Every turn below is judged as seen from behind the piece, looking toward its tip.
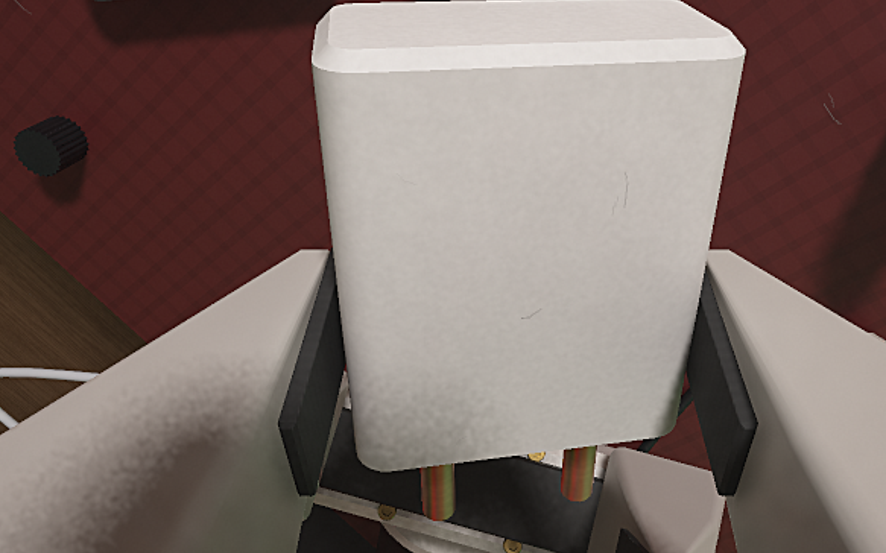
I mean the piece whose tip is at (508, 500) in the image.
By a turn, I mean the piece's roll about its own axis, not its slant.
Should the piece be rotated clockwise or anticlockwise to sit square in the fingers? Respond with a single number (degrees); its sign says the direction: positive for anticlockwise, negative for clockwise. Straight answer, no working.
-10
